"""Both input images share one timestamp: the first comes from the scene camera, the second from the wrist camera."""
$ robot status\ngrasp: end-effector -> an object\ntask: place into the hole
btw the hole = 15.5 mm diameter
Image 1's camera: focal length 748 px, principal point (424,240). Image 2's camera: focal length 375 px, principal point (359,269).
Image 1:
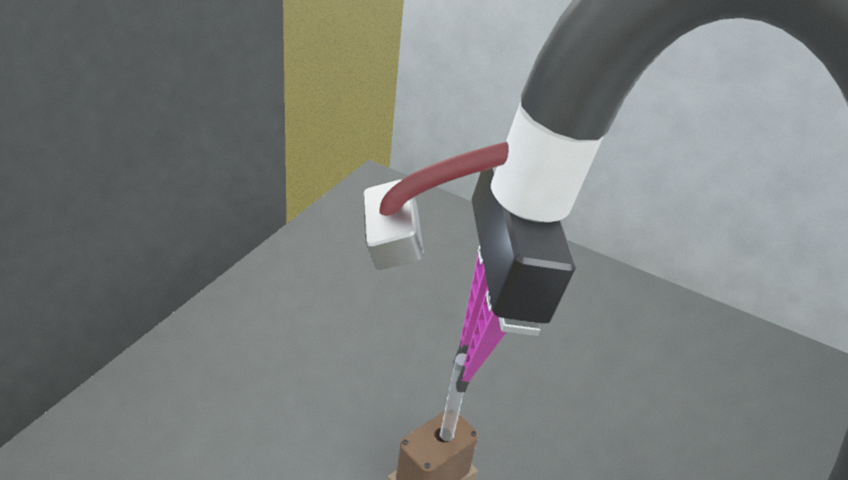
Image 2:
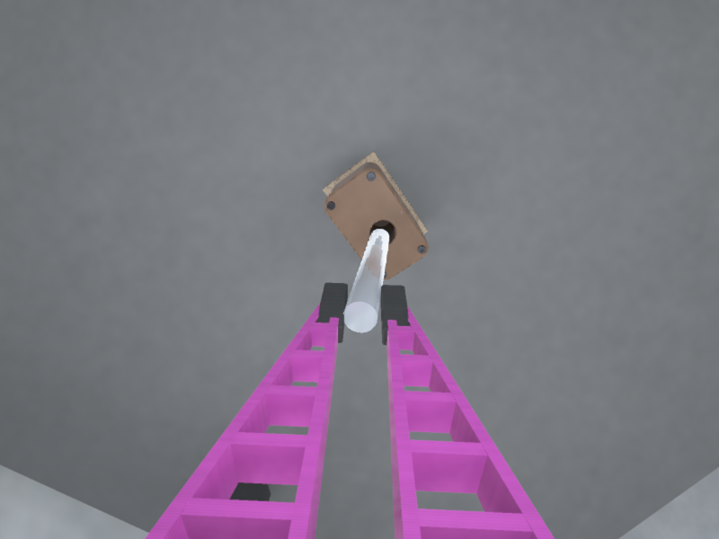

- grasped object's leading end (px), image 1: (446,435)
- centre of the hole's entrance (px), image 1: (443,434)
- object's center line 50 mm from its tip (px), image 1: (453,402)
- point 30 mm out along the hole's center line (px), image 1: (447,412)
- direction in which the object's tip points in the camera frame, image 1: [-0.10, 0.72, 0.68]
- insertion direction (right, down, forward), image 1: [-0.10, 0.78, 0.62]
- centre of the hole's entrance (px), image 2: (383,233)
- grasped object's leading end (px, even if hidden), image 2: (379,237)
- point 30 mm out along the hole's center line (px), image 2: (384,247)
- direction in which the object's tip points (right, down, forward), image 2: [0.11, -0.33, 0.94]
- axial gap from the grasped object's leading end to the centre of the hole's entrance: 1.0 mm
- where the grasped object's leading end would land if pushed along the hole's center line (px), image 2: (379,237)
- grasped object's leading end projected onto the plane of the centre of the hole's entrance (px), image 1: (446,436)
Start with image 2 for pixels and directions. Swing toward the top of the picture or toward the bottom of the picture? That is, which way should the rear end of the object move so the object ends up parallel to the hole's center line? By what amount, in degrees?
down, 1 degree
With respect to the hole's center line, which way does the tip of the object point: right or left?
right
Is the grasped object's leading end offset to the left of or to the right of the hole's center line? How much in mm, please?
left, 1.9 mm
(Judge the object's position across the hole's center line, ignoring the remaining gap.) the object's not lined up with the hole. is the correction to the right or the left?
to the right
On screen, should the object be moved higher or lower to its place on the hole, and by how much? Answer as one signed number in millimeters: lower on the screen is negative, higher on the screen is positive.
+2.8 mm
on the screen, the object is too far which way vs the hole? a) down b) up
a
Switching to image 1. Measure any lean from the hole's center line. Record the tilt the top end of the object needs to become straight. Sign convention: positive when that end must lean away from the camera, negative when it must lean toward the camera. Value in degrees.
5°
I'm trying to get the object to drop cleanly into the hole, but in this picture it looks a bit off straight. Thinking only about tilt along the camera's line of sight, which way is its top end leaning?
Toward the camera
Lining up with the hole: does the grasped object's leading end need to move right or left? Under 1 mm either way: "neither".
left
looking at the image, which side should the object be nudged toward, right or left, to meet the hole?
left
